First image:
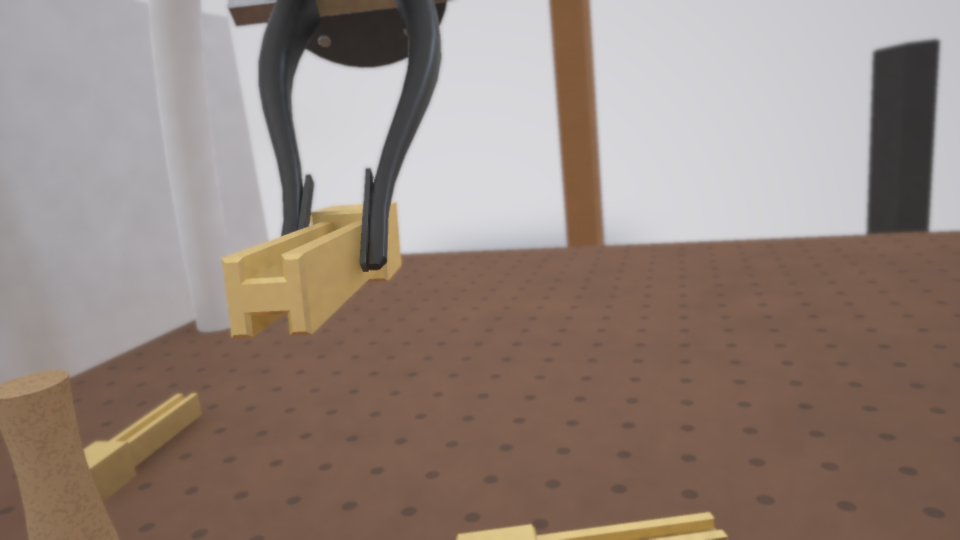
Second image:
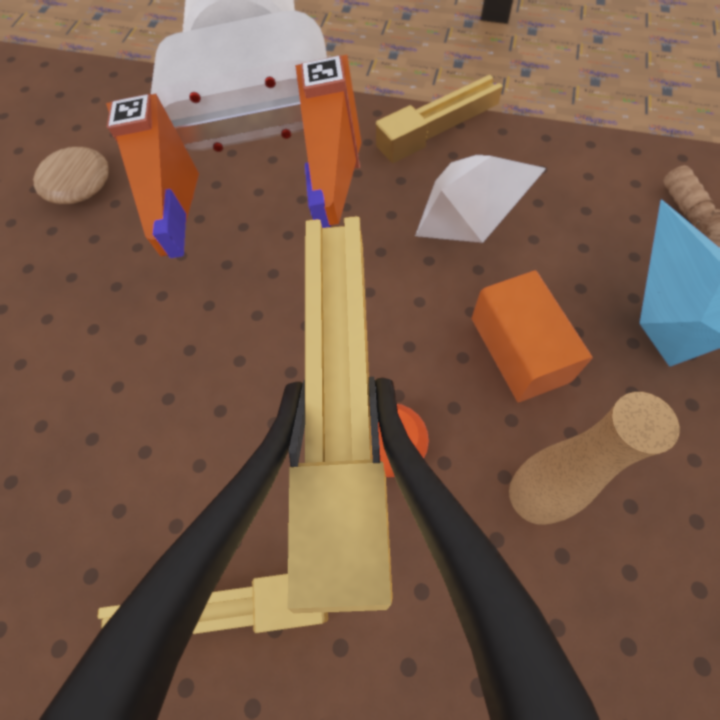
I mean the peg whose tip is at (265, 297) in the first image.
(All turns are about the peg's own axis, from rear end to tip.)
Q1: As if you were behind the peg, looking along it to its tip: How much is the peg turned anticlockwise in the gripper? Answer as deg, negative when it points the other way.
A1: 3

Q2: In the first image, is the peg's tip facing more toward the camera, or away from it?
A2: Toward
